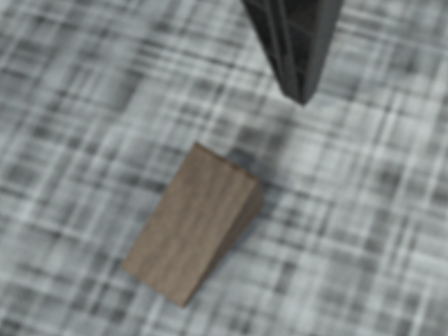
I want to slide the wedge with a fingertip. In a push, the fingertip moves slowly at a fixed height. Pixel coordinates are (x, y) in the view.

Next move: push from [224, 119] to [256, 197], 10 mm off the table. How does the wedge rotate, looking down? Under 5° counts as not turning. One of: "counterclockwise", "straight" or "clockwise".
clockwise
